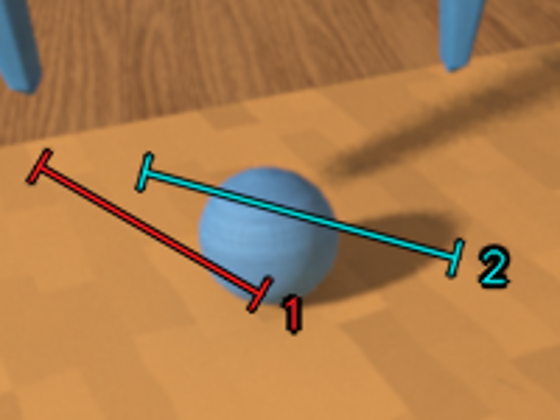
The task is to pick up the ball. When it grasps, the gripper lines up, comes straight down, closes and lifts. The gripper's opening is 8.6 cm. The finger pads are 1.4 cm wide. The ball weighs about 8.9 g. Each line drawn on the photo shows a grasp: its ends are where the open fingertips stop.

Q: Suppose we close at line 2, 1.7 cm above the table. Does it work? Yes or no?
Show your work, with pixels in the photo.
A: Open fingertips: (144, 172) and (455, 258)
Way in: clear.
The fingers overlap it by 1.3 cm from their tips.
Width at the pads: 2.8 cm
Once gripped, the pads press on it about 15° from head-on.
Weight: about 8.9 g
Center of mass: (269, 236), 0.8 cm horizontally from the middle of where it's gripped
The pads can hold that.
Answer: Yes
